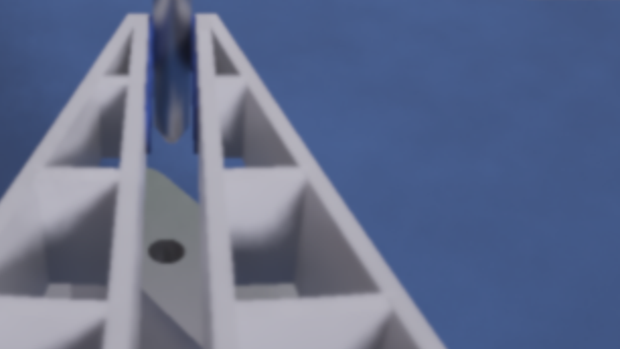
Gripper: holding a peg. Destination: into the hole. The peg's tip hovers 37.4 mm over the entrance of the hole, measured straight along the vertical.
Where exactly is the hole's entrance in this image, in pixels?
(166, 251)

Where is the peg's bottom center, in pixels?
(171, 139)

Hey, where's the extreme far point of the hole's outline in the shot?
(166, 238)

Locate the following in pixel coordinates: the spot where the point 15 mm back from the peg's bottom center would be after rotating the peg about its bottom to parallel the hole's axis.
(173, 71)

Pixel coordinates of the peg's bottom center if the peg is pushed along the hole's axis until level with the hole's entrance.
(168, 278)

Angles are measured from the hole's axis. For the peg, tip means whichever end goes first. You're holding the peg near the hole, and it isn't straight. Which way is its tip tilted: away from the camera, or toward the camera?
away

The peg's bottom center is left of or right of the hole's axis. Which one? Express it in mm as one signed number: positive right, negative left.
+0.6

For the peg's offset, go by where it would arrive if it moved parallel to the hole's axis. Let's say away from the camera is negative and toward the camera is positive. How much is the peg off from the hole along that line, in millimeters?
+8.4 mm

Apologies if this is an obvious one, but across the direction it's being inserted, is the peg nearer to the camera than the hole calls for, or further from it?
nearer
